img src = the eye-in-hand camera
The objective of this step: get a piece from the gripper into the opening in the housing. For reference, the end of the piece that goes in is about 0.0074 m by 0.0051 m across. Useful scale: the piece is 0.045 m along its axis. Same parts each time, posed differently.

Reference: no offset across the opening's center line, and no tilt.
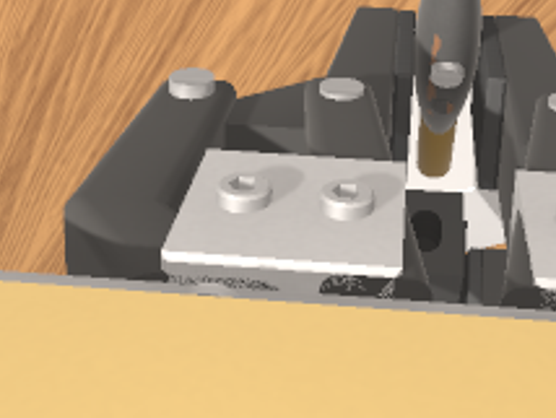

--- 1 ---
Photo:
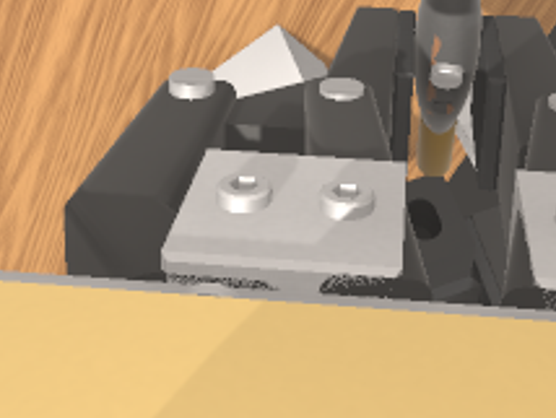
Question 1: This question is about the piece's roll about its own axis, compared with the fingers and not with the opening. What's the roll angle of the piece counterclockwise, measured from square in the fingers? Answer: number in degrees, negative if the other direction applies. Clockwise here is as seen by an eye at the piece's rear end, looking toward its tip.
0
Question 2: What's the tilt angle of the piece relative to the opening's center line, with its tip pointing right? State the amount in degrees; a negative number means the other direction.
0
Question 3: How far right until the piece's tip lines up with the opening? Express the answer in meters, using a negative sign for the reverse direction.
-0.0006
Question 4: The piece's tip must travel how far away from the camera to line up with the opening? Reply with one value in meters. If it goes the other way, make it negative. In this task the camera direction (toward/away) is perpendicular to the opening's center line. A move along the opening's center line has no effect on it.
0.0011
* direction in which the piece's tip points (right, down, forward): [-0.01, 0.65, 0.76]

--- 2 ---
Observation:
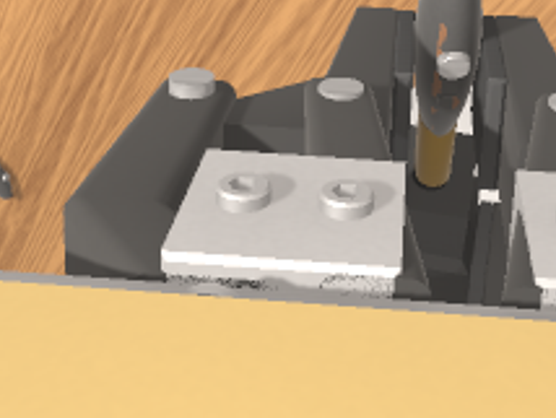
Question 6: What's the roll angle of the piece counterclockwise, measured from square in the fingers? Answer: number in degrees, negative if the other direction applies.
6
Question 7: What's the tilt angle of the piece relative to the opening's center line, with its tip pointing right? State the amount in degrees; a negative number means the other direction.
0
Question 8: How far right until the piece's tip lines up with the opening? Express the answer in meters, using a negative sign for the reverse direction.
0.0000
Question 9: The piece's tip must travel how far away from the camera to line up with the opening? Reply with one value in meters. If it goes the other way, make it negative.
0.0000
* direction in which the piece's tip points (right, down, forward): [-0.03, 0.72, 0.69]

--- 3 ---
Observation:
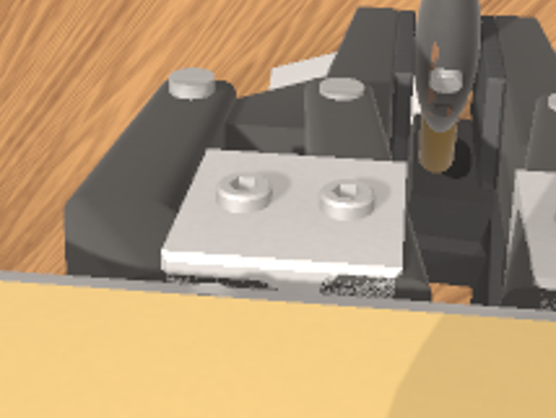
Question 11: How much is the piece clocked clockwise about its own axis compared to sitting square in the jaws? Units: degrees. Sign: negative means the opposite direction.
0
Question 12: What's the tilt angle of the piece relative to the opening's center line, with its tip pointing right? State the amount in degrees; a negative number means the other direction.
6
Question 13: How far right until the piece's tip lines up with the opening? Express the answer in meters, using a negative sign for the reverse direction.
0.0028
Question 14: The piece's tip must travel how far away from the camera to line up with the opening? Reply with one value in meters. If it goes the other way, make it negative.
0.0022
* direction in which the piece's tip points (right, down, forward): [0.00, 0.62, 0.79]

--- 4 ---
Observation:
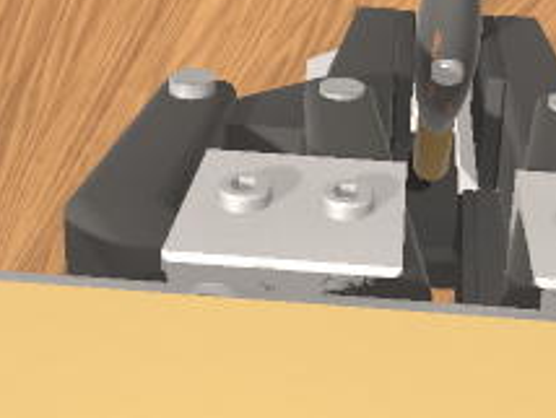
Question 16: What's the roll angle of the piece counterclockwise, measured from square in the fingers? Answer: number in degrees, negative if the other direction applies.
0
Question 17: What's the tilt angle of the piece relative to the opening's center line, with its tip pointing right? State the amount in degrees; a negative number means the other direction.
-1
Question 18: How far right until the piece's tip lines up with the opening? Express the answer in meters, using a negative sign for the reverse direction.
-0.0020
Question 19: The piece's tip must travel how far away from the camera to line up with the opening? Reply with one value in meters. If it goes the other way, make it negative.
0.0040
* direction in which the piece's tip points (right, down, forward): [-0.03, 0.68, 0.74]

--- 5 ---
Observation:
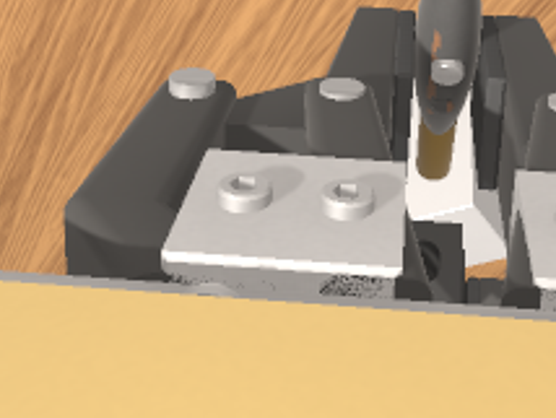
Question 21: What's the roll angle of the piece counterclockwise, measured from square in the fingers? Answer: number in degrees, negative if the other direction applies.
0
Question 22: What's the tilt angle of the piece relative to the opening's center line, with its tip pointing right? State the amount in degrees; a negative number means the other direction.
0
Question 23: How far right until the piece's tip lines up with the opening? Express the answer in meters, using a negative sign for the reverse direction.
0.0003
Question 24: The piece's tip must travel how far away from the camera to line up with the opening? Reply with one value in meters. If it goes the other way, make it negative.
-0.0021
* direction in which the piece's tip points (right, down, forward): [-0.02, 0.68, 0.74]

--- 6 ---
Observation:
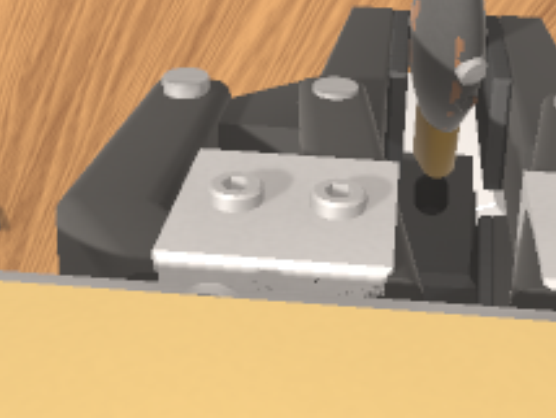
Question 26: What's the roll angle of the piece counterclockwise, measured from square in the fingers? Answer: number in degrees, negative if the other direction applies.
29
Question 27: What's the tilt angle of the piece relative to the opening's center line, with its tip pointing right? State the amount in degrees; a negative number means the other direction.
-2
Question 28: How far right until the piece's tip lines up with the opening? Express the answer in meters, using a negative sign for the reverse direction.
-0.0001
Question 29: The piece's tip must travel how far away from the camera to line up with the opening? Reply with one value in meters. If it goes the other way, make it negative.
-0.0001
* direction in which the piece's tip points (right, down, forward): [-0.01, 0.66, 0.75]
